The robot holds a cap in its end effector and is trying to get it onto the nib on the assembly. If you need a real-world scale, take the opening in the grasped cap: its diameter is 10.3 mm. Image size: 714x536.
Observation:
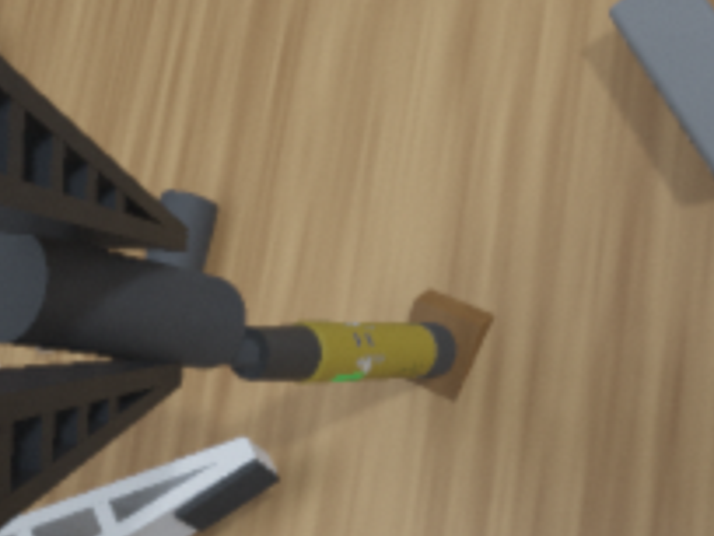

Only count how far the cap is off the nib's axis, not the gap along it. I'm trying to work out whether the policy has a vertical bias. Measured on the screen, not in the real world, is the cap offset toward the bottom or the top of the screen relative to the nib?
Top
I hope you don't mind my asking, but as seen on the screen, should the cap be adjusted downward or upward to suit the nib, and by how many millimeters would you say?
Downward, 4.3 mm
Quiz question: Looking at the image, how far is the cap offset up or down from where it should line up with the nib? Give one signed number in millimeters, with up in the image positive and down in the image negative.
+4.3 mm
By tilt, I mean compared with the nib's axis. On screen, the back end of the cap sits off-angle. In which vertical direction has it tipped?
Up
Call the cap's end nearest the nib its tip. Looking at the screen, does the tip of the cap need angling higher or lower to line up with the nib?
Higher
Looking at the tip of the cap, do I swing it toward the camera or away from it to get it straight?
Toward
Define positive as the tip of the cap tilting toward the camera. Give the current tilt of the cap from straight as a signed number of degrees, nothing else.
-4
